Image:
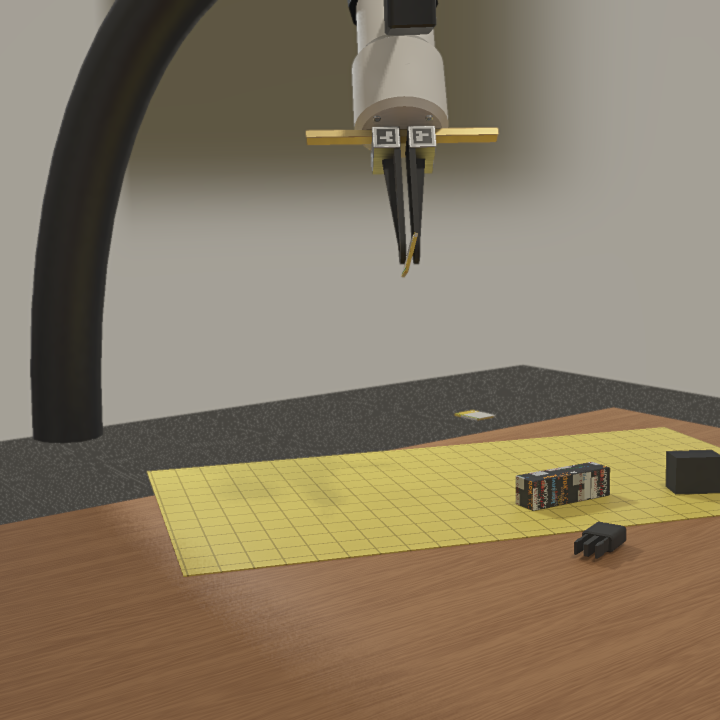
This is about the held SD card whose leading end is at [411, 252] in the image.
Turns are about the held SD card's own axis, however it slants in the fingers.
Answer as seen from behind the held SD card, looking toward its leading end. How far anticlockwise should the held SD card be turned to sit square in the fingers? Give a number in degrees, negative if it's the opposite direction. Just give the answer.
-15.8
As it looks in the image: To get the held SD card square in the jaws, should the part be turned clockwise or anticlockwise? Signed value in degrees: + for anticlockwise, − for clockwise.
15.8
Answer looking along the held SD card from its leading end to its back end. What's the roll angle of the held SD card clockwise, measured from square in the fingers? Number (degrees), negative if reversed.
15.8
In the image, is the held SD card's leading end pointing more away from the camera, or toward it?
toward
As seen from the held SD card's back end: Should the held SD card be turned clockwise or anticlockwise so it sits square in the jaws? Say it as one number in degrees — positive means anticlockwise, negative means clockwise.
-15.8
